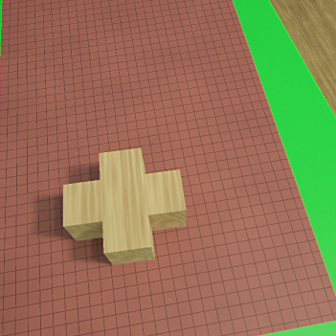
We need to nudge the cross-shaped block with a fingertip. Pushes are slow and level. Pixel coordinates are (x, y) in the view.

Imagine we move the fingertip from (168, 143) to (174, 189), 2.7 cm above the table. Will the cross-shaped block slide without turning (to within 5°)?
No
